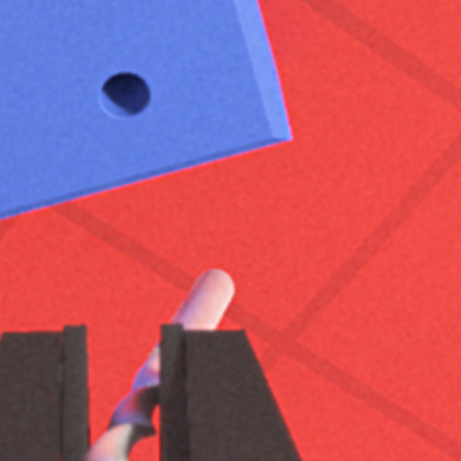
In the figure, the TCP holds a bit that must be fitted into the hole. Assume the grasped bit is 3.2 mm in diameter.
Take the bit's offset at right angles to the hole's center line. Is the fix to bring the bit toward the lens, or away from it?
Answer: Toward the lens, 14 mm.
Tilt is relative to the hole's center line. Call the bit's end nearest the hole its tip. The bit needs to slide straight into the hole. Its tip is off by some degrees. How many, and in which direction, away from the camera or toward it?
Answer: 17 degrees, away from the camera.
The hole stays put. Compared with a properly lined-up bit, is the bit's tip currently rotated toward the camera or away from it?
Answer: The tip is rotated 17° away from the camera.
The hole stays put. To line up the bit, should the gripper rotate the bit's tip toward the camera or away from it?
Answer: Rotate the tip 17° toward the camera.
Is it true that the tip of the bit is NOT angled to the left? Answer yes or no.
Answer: yes
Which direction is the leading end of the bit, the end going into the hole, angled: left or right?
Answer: right
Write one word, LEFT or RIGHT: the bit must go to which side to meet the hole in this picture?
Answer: LEFT
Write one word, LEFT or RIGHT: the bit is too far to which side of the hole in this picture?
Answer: RIGHT
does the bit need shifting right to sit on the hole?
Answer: no
